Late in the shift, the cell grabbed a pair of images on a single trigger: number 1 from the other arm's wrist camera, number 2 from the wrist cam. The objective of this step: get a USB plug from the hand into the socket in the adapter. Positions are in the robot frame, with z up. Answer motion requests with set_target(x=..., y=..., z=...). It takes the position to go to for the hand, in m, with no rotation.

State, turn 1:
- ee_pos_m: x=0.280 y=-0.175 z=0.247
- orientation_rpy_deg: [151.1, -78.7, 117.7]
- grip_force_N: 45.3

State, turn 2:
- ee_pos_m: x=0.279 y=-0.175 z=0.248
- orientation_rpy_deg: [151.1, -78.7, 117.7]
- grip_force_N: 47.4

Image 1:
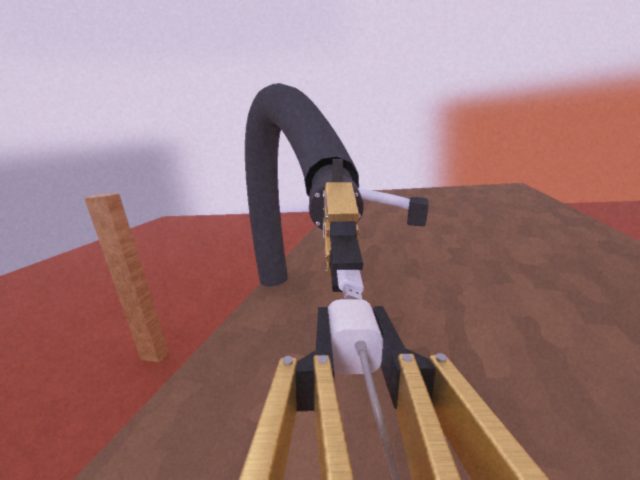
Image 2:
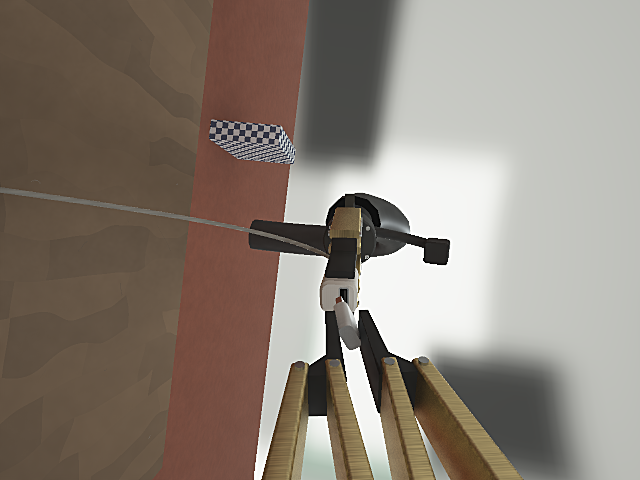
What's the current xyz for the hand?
x=0.279 y=-0.175 z=0.248

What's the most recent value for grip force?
47.4 N
